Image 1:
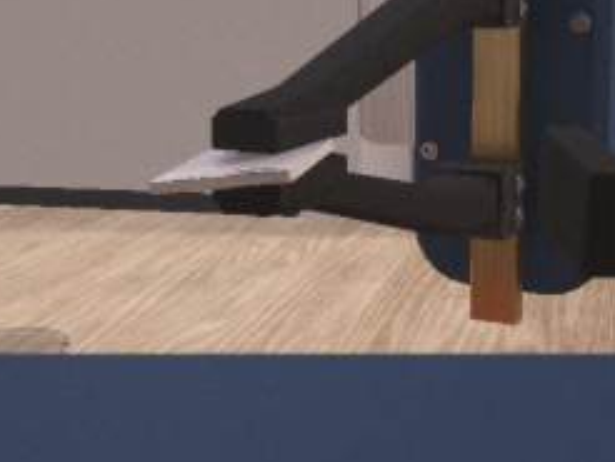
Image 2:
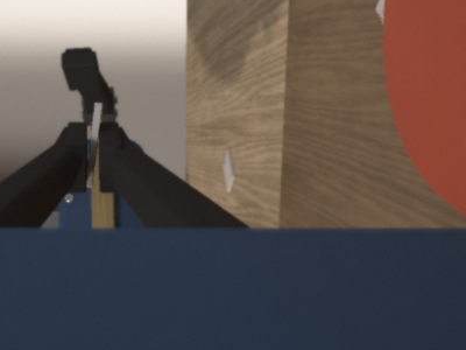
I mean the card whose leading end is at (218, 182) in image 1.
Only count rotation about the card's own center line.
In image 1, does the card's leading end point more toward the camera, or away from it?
toward

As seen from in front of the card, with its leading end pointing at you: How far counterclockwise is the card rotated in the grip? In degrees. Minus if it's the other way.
7
